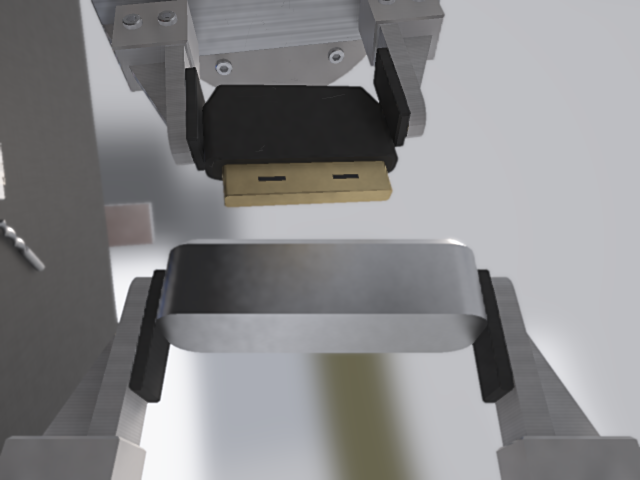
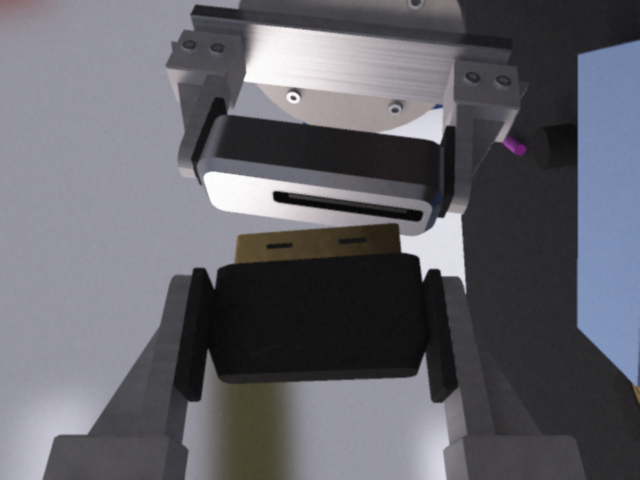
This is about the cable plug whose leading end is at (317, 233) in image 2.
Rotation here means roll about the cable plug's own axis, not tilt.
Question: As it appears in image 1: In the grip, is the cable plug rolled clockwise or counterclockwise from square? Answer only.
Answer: clockwise

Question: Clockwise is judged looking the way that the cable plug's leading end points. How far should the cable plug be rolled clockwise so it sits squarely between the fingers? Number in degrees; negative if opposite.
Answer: 8.4

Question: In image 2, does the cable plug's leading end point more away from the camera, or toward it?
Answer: away

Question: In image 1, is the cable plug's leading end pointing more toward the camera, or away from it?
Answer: toward

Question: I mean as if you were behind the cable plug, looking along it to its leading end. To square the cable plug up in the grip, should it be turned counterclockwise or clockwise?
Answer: clockwise
